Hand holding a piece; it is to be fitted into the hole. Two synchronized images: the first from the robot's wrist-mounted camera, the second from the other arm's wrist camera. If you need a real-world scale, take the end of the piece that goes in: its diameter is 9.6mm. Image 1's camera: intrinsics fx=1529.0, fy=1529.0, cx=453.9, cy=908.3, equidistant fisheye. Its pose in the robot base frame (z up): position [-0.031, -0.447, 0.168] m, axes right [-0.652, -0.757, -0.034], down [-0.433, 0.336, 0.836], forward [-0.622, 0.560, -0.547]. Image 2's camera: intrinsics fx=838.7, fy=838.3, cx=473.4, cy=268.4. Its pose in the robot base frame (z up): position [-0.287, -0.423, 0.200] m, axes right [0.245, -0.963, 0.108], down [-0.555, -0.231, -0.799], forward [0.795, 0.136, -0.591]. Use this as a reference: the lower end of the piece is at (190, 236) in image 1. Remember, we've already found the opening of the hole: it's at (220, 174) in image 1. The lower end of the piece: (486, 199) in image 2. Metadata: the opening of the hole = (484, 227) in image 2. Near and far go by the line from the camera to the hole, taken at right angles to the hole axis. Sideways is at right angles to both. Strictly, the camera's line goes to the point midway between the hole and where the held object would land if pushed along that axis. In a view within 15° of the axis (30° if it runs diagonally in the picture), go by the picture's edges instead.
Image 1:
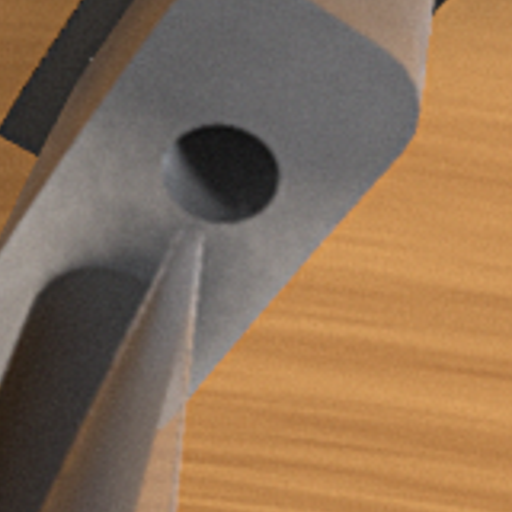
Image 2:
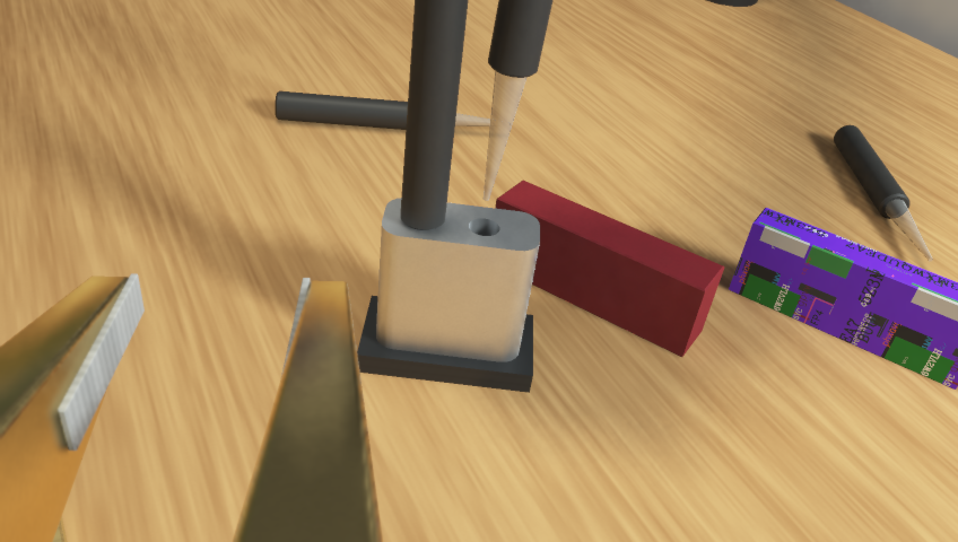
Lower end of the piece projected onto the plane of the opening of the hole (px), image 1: (210, 176)
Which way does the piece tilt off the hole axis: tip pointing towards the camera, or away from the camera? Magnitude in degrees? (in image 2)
Towards, 1°
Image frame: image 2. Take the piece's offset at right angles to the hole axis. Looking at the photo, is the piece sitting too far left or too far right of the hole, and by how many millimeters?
Too far left, 0.6 mm
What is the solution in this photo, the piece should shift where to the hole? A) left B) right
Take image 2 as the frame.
B
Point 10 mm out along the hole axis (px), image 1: (202, 235)
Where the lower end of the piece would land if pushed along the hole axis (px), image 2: (482, 225)
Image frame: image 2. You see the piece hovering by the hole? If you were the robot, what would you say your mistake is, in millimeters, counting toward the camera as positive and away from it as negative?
-0.6 mm
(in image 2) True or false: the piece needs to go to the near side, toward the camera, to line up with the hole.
True
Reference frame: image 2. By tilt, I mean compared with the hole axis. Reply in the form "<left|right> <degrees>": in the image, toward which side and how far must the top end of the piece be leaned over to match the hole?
left 3
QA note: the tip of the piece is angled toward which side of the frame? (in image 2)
Left
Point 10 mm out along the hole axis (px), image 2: (487, 200)
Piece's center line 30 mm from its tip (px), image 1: (126, 458)
